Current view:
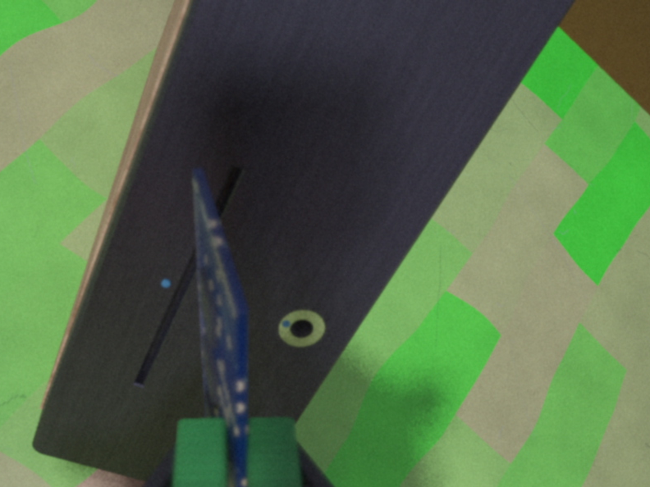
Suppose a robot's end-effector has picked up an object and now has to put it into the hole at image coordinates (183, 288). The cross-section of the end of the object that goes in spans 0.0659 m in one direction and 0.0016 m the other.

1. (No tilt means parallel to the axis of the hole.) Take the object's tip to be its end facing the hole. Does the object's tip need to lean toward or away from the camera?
It needs to lean away from the camera.
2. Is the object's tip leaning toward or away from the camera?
It's leaning toward the camera.
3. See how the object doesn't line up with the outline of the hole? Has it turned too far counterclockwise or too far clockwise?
counterclockwise
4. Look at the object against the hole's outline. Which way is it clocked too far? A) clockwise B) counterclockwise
B
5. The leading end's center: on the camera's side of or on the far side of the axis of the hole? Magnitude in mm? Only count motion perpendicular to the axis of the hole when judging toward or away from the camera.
15.7 mm to the camera's side
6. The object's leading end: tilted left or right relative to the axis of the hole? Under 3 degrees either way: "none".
Left
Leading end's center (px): (204, 324)
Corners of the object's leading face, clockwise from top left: (192, 175), (202, 174), (212, 433), (205, 434)
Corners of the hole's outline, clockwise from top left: (231, 170), (241, 173), (143, 384), (135, 382)
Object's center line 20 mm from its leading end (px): (223, 404)
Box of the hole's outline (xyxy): [135, 170, 241, 384]
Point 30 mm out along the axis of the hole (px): (175, 371)
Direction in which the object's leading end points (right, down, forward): [-0.20, -0.65, 0.74]
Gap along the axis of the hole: 34.3 mm
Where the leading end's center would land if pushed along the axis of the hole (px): (208, 232)
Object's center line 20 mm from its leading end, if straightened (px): (201, 398)
